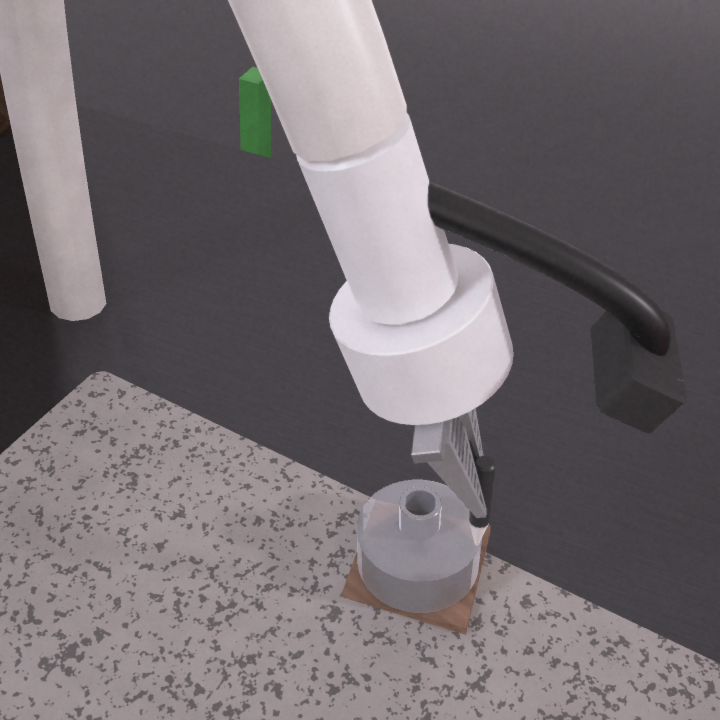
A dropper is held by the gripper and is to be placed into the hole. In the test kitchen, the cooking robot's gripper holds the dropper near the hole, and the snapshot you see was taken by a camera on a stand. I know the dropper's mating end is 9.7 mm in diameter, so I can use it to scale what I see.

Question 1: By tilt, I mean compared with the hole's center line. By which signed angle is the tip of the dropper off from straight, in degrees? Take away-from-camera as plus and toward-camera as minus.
-3°
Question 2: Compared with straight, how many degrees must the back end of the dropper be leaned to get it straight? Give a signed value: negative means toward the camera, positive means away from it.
-3°
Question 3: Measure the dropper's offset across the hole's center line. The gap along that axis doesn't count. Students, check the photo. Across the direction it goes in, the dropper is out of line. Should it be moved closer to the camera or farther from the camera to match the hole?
Farther
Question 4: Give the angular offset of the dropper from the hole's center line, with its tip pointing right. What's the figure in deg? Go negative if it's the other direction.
0
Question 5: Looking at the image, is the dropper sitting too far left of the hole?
No
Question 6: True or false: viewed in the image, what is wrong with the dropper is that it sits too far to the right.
True
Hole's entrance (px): [420, 502]
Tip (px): [476, 543]
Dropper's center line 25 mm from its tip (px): [480, 511]
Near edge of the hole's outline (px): [419, 515]
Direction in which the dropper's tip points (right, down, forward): [0.02, 0.77, 0.64]
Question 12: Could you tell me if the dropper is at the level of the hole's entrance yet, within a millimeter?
No
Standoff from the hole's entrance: 10.6 mm
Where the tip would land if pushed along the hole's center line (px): [475, 556]
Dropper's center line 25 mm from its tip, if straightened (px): [480, 512]
